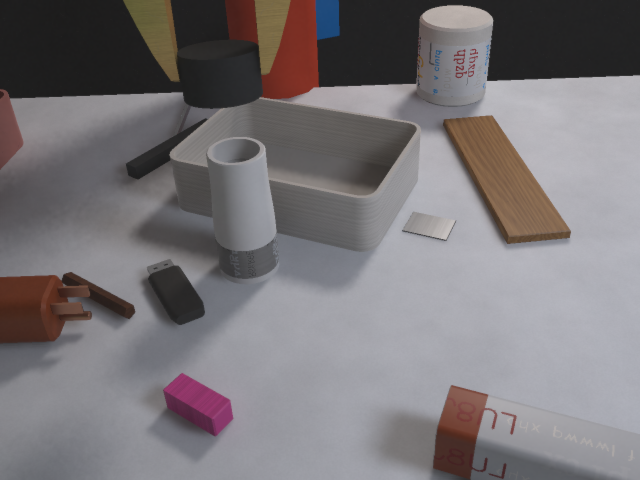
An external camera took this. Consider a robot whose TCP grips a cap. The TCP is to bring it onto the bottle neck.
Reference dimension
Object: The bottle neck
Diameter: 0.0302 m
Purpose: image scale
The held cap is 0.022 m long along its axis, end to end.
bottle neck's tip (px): (235, 150)
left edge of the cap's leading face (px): (184, 100)
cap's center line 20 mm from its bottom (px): (218, 52)
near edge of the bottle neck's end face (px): (237, 164)
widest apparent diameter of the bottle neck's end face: 57 px
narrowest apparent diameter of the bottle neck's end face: 28 px
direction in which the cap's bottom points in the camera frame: [0.06, 0.88, 0.48]
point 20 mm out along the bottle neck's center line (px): (231, 114)
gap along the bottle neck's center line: 37.4 mm
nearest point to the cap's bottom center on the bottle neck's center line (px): (227, 81)
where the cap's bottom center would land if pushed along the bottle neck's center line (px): (232, 166)
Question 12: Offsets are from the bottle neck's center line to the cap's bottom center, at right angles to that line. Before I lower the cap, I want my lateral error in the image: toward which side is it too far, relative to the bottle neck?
The left.
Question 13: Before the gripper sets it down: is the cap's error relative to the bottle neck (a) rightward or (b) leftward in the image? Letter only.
b
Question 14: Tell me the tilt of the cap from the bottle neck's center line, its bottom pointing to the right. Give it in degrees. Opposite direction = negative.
0
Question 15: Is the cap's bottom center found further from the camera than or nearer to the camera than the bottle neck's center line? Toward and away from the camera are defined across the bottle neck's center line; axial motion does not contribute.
nearer
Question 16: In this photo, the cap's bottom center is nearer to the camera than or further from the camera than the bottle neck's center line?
nearer
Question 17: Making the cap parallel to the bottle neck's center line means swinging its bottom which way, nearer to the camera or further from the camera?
further
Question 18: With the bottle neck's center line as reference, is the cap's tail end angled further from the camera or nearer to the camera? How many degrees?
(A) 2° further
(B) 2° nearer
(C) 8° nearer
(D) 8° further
D
